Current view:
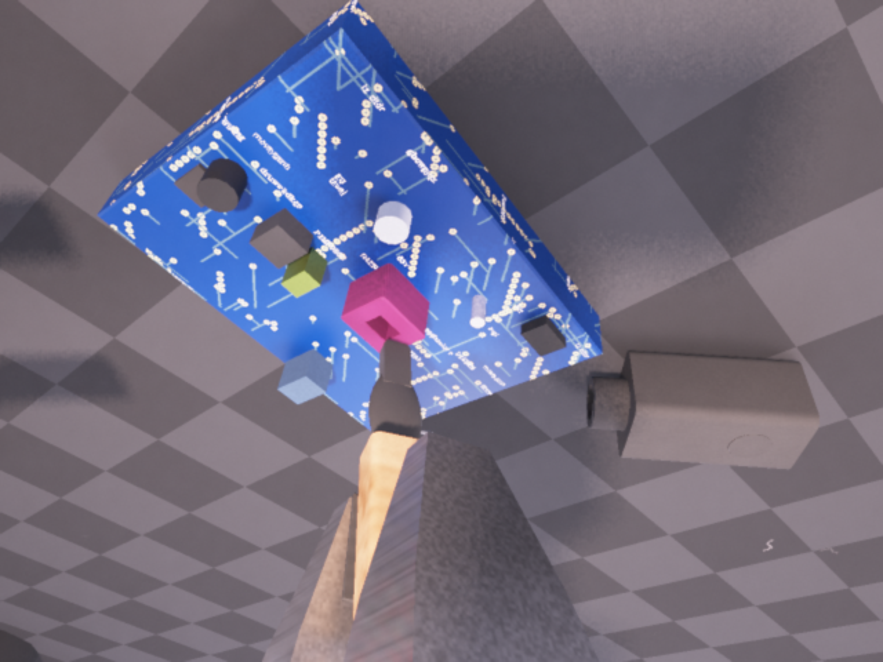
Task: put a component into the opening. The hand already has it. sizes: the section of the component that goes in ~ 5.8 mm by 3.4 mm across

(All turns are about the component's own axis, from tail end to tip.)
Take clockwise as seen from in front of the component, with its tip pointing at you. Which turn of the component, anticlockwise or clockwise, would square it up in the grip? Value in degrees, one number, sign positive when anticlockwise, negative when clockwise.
+9
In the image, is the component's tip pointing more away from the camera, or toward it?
away
